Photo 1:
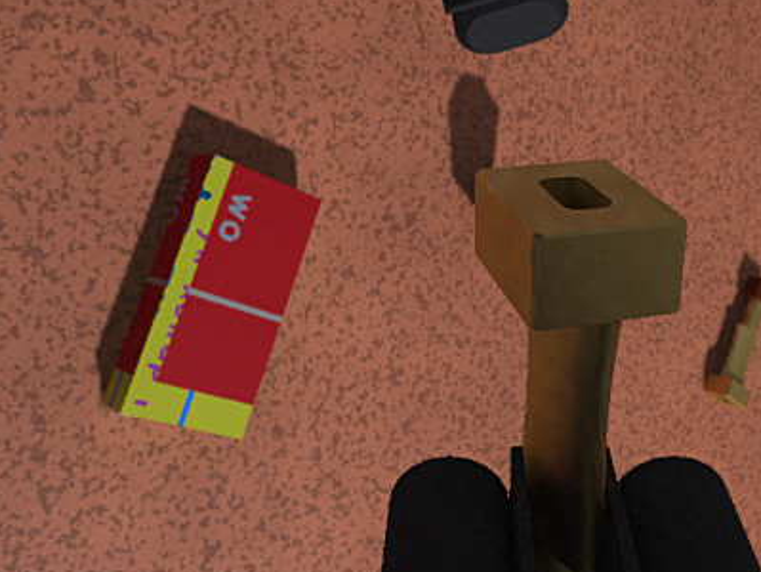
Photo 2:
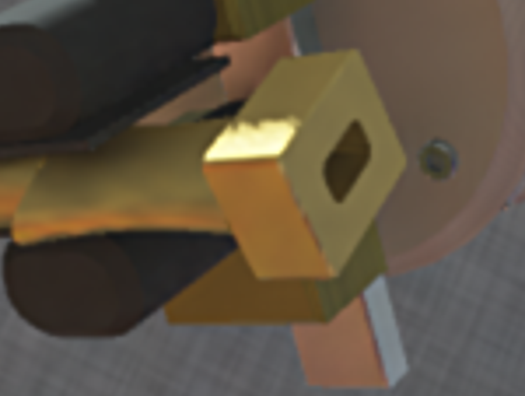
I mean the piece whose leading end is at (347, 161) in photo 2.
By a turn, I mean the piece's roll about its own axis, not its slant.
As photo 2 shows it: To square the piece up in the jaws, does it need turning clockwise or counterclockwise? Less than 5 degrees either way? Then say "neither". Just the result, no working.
clockwise

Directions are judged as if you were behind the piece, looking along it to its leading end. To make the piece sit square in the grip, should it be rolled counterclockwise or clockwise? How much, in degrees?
counterclockwise, 15 degrees

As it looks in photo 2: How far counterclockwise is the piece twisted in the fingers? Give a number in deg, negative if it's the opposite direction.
15

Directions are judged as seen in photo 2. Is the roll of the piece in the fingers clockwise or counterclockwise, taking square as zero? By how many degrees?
counterclockwise, 15 degrees

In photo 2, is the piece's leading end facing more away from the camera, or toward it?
toward
